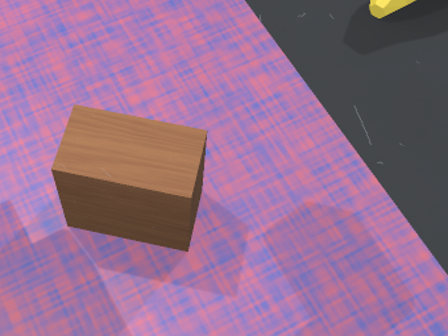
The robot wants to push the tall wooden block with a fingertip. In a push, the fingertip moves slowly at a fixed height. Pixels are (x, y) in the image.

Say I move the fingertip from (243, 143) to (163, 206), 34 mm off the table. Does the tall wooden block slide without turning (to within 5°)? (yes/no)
no
